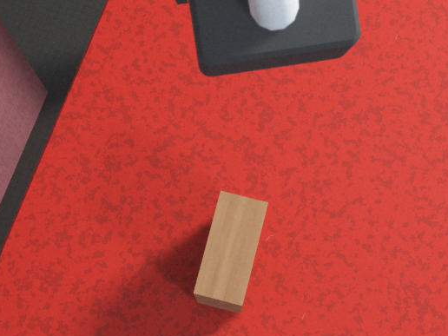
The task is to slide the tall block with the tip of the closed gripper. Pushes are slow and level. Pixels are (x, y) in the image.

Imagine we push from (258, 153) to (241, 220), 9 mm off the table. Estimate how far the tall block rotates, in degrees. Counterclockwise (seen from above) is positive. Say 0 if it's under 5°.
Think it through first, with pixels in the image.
In the image, it goes mostly down.
The center of mass is at (231, 255). Projected to the push's height, it's at (230, 260).
The push's line passes through the center of mass.
Pushing down, through the center of mass, slides it with almost no turn.
Answer: 0
